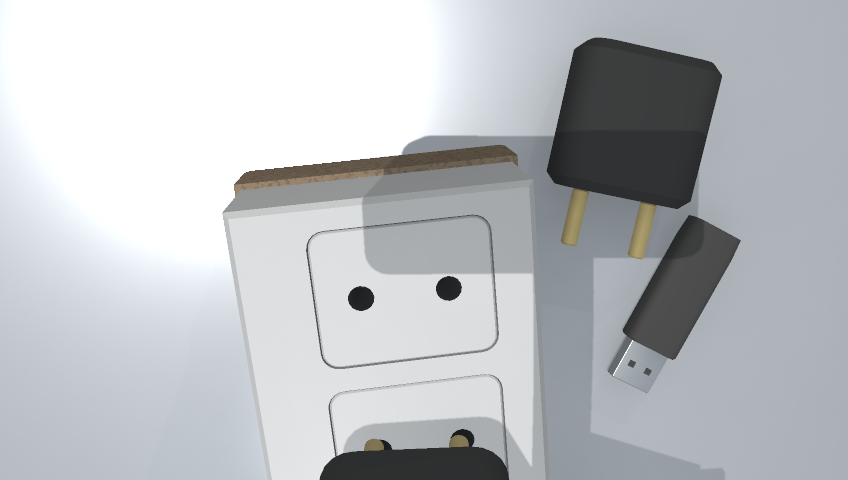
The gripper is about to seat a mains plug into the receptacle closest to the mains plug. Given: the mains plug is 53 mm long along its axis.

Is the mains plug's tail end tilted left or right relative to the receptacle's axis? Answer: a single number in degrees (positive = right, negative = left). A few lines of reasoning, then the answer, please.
Leading end at x=416, y=444
10 mm back along its center line: x=415, y=469
If it were straight, that would be at x=419, y=469
The difference has a component of 4.2 px left
At about 4.73 px/mm, that's 4.2 / 4.73 = 0.9 mm
Its tail end leans asin(0.9 / 10) = 5° that way, so its leading end points right
Answer: -5
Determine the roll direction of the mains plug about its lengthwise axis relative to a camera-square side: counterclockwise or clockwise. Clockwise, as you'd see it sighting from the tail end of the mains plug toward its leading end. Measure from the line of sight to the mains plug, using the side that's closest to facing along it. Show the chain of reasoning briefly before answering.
Across its leading end, its midline runs from x=365, y=446 to x=468, y=442
Square to the camera, that would run from x=365, y=442 to x=468, y=446
So it's rolled about 5° counterclockwise
Answer: Counterclockwise
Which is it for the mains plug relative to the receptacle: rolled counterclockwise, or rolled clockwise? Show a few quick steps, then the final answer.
Across its leading end, its midline runs from x=365, y=446 to x=468, y=442
Matched to the receptacle, that would run from x=365, y=448 to x=467, y=440
So it's rolled about 2° clockwise
Answer: Clockwise
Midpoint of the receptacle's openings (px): x=421, y=445
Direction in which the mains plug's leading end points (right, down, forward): [0.01, -0.26, 0.97]
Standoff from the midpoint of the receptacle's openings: 2.3 mm
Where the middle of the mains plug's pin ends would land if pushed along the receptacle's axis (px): x=415, y=438
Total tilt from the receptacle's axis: 5°
